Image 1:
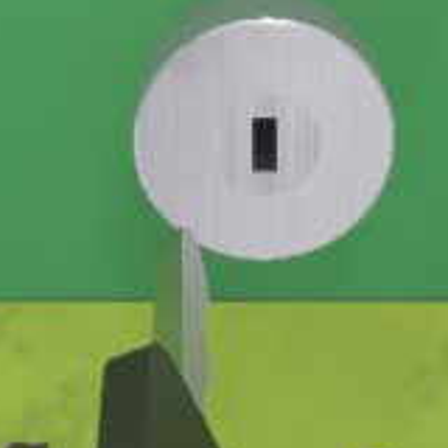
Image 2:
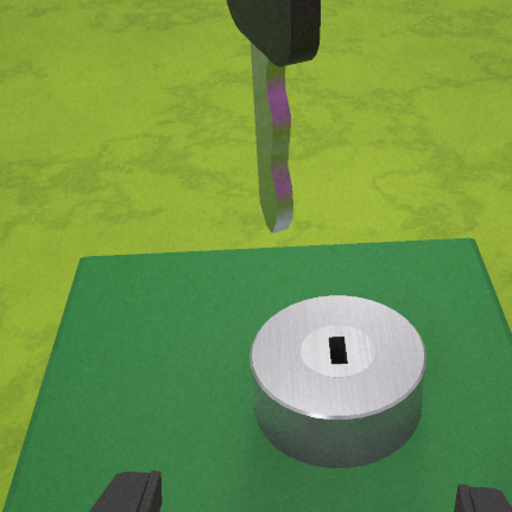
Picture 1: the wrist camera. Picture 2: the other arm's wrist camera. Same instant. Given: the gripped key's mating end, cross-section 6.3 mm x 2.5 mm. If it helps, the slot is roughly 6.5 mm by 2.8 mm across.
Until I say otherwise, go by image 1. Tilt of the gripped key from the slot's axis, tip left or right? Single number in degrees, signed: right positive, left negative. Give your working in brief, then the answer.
Tip at [182, 243]
30 mm back along its center line: [183, 442]
If it were straight, that would be at [177, 424]
The difference has a component of 4.0 px right
At about 13.42 px/mm, that's 4.0 / 13.42 = 0.3 mm
Its back end leans asin(0.3 / 30) = 1° that way, so its tip points left
Answer: -1
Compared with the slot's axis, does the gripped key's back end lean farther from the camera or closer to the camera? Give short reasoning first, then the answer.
If it were straight, the gripped key would be seen about 27° from end-on
It's seen about 30° from end-on
Its back end leans 30 - 27 = 3° farther from the camera, so its tip points closer to the camera
Answer: farther
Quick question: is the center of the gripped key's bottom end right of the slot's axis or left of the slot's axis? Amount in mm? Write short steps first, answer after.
Tip at [182, 243], slot at [264, 144]
Gap along the axis ≈ 24.9 mm
Pushed straight in, it lands at [185, 141]
Its miss has a component of 79.5 px left
Scale that way ≈ 9.04 px/mm
Offset = 79.5 / 9.04 = 8.8 mm
Answer: 8.8 mm left
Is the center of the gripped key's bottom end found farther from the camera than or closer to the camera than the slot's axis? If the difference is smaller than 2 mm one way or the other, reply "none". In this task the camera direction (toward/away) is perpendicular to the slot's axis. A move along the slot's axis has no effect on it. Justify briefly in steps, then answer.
Image 1: tip at [182, 243], slot at [264, 144]
Image 2: tip at [277, 227], slot at [337, 350]
Let g be the gap along the axis, d the offset away from image 1's camera, and s the offset to the right in image 1
s ≈ -8.8 mm
In image 1 it looks 8.3 mm out along the axis: 0.39 g + 0.92 d + 0.07 s = 8.3
In image 2 it looks 17.7 mm out along the axis: 0.72 g - 0.69 d + 0.09 s = 17.7
Solving: g = 24.9 mm, d = -0.9 mm
Answer: none
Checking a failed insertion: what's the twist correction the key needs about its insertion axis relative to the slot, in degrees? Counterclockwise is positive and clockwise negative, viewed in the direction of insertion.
-23°
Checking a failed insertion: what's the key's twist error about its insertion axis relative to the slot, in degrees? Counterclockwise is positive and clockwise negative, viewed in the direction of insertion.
23°
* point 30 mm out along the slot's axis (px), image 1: [278, 272]
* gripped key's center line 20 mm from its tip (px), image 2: [272, 104]
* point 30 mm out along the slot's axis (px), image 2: [338, 196]
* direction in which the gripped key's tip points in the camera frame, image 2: [-0.01, 0.77, 0.64]
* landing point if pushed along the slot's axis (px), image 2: [284, 351]
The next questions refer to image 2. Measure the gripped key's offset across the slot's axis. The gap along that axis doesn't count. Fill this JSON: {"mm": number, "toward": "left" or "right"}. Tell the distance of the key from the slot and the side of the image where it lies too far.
{"mm": 8.8, "toward": "left"}
